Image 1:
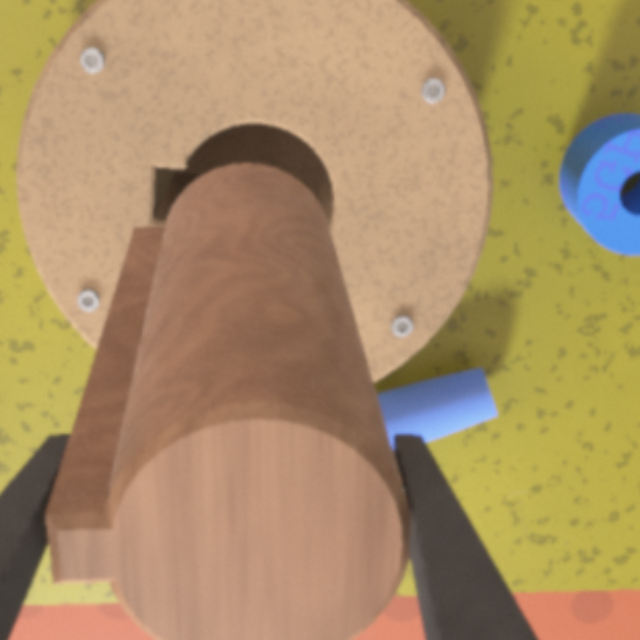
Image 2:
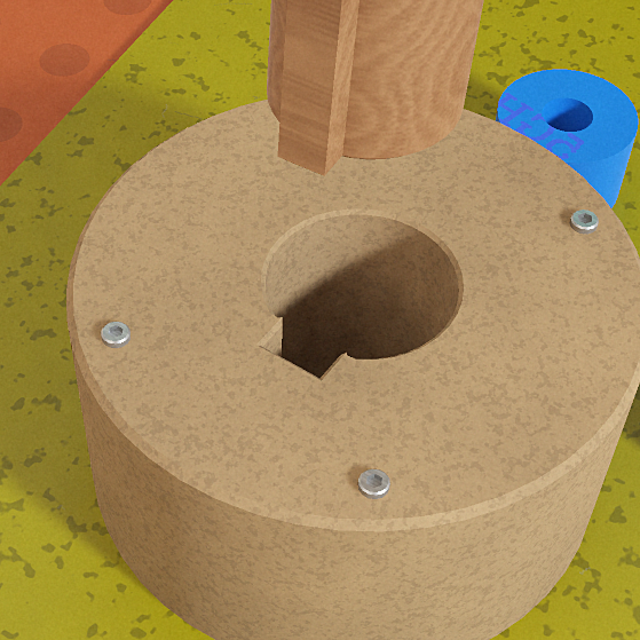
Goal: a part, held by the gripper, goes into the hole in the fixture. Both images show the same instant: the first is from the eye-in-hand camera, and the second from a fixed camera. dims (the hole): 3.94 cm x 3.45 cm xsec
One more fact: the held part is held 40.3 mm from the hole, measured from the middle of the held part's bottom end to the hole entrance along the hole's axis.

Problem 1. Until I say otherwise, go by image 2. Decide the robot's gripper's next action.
Swing the part's rear end 3° toward the camera, pivoting on its tip. Roll it 5° clockwise, as seen from its rear end. Shift the part 2 mm right. Then push it straight in.
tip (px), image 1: (247, 244)
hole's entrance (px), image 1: (255, 202)
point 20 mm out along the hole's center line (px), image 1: (251, 227)
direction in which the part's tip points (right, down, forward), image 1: [-0.05, -0.38, 0.93]
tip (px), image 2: (364, 99)
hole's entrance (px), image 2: (362, 281)
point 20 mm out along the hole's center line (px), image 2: (369, 200)
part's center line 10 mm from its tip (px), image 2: (370, 45)
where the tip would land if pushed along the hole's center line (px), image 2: (349, 274)
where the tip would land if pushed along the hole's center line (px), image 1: (255, 191)
